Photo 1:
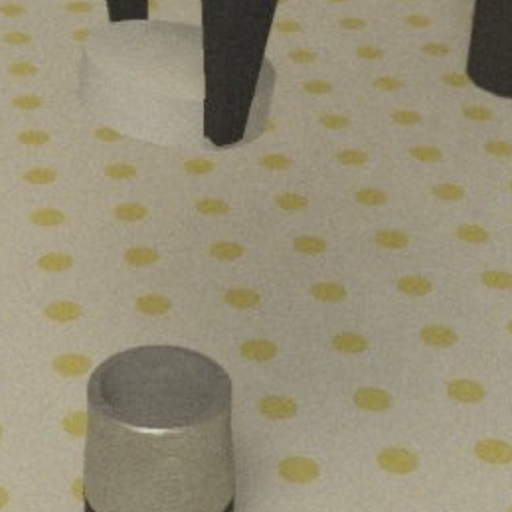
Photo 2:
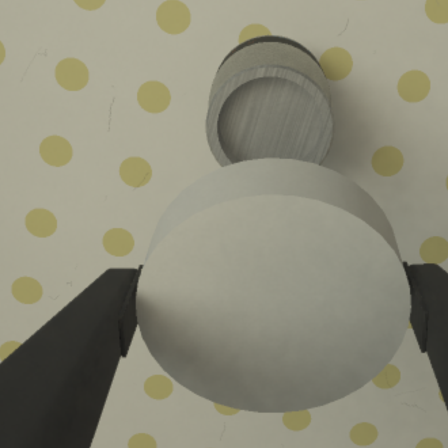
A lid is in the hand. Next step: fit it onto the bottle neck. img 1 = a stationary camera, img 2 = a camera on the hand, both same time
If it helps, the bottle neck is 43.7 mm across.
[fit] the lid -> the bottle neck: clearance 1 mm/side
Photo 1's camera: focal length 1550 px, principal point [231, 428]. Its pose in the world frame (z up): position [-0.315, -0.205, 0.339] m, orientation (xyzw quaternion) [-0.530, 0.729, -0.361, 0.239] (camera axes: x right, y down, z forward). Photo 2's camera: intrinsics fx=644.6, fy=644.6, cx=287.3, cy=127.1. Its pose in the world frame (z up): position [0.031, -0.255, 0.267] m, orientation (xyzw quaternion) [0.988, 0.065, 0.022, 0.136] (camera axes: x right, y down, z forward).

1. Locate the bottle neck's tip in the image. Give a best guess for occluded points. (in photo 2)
[270, 128]
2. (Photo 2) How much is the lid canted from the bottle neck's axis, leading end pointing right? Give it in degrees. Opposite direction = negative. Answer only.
1
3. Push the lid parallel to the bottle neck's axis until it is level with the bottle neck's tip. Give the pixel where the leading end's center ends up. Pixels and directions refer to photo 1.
[169, 381]
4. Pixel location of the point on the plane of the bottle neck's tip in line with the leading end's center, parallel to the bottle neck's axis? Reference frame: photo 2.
[272, 139]
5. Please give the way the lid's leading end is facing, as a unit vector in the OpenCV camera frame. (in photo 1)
[-0.17, 0.80, 0.57]
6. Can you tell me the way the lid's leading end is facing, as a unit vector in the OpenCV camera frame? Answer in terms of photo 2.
[-0.01, -0.42, 0.91]
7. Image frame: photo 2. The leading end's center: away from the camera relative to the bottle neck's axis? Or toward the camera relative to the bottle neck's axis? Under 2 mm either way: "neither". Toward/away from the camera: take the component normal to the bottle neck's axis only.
Away
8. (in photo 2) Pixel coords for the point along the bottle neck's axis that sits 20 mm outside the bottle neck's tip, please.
[270, 146]
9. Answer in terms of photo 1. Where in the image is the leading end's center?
[172, 107]
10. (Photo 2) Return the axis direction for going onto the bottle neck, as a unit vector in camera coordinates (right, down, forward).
[-0.03, -0.27, 0.96]
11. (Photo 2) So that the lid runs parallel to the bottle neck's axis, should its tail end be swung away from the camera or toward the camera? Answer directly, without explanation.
Toward
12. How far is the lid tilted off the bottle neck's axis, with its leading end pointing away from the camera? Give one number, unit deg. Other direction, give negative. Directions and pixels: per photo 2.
-9
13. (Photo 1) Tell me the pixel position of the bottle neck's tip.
[159, 385]
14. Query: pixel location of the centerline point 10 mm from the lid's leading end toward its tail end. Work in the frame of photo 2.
[273, 300]
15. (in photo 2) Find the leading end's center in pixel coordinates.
[274, 267]
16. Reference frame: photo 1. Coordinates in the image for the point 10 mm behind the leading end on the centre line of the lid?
[178, 71]
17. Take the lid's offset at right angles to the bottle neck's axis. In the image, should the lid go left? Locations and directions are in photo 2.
Yes
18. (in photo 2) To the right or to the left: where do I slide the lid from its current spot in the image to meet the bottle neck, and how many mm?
To the left, 0.8 mm
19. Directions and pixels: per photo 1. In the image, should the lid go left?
Yes
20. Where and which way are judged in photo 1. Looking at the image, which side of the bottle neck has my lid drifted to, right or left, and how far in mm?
Right, 3.0 mm
